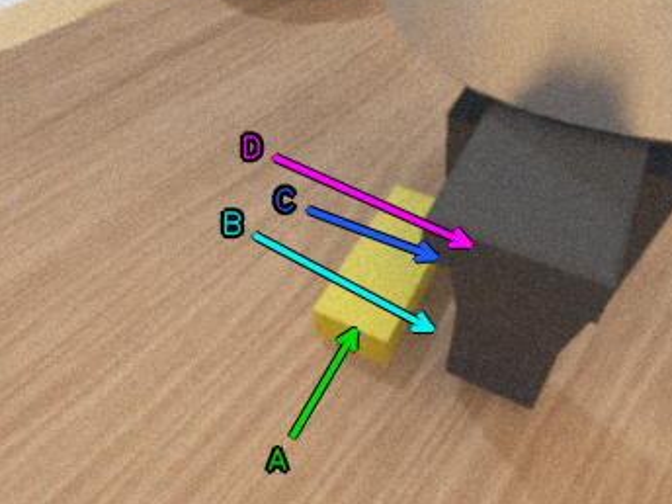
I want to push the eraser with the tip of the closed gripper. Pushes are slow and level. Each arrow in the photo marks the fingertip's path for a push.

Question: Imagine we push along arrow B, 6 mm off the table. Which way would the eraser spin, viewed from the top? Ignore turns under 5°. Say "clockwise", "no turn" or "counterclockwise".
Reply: counterclockwise
